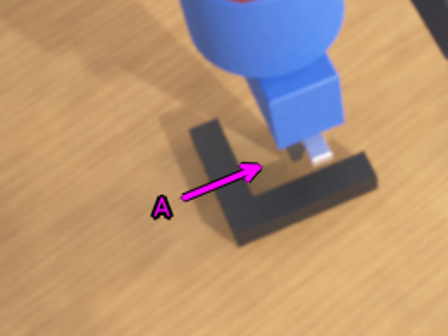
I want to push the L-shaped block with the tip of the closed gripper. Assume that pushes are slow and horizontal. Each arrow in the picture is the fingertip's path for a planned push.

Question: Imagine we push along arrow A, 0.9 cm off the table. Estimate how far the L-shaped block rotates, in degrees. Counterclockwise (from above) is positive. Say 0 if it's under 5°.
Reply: -11
